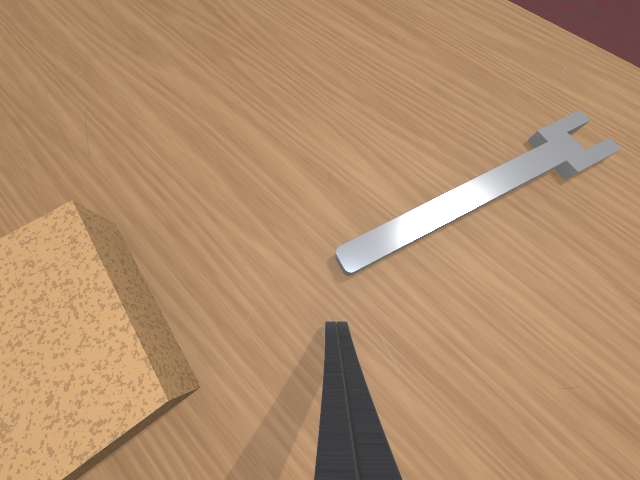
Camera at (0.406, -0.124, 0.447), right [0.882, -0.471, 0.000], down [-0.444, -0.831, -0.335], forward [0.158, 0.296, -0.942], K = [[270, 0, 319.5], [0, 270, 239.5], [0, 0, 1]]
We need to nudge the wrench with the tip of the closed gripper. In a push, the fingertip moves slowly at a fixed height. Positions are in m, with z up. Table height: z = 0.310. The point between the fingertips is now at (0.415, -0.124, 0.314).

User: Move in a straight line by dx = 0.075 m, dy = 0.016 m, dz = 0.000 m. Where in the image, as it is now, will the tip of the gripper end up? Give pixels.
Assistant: (445, 229)

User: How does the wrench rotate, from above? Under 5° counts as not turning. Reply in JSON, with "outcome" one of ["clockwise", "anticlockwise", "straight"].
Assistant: {"outcome": "straight"}
